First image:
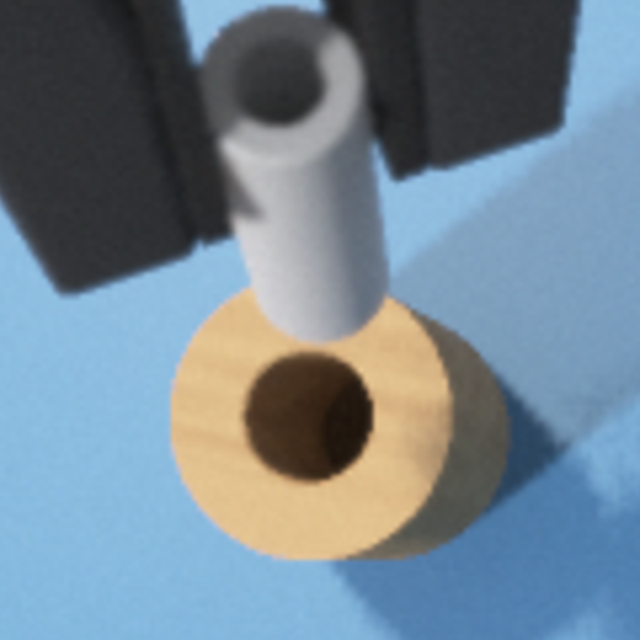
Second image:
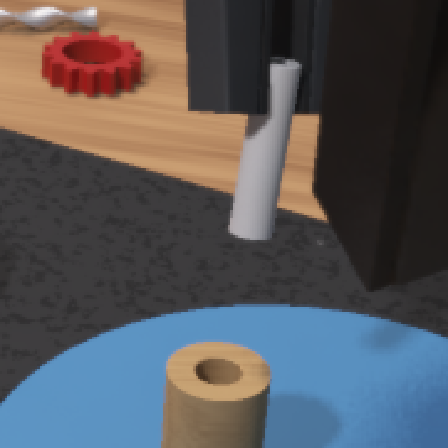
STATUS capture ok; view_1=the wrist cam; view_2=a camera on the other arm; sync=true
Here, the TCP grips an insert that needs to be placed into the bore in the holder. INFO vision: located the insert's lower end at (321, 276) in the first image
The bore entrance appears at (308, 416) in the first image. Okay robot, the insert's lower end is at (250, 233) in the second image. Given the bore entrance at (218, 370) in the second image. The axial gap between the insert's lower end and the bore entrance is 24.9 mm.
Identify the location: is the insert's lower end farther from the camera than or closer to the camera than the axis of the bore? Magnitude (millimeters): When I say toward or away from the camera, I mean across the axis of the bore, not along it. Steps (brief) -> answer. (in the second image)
The second image: tip at (250, 233), bore at (218, 370)
The first image: tip at (321, 276), bore at (308, 416)
Let g be the gap along the axis, d the offset away from the second image's camera, and s the offset to the right in the second image
s ≈ 3.5 mm
In the second image it looks 25.3 mm out along the axis: 0.83 g + 0.56 d = 25.3
In the first image it looks -8.0 mm across the axis (down is positive): -0.99 d + 0.11 s = -8.0
Solving: g = 24.8 mm, d = 8.5 mm
So: Farther, 8.5 mm
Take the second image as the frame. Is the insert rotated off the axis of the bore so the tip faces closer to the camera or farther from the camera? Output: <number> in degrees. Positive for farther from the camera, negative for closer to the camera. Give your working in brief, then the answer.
If it were straight, the insert would be seen about 61° from end-on
It's seen about 73° from end-on
Its rear end leans 73 - 61 = 12° farther from the camera, so its tip points closer to the camera
So: -12
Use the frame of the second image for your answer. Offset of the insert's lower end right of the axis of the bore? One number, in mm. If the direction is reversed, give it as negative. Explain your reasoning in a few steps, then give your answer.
Tip at (250, 233), bore at (218, 370)
Gap along the axis ≈ 24.9 mm
Pushed straight in, it lands at (239, 347)
Its miss has a component of 18.4 px right
Scale that way ≈ 5.33 px/mm
Offset = 18.4 / 5.33 = 3.5 mm
So: 3.5
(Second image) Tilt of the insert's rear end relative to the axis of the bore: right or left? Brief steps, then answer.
Tip at (250, 233)
30 mm back along its center line: (277, 69)
If it were straight, that would be at (265, 80)
The difference has a component of 12.0 px right
At about 5.8 px/mm, that's 12.0 / 5.8 = 2.1 mm
Its rear end leans asin(2.1 / 30) = 4° that way, so its tip points left
So: Right
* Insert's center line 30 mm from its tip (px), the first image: (281, 92)
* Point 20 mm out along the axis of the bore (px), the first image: (237, 398)
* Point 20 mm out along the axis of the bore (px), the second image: (226, 278)
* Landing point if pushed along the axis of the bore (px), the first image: (398, 316)
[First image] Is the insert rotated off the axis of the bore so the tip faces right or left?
Left
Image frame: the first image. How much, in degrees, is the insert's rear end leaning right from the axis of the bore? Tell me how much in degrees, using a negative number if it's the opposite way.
8
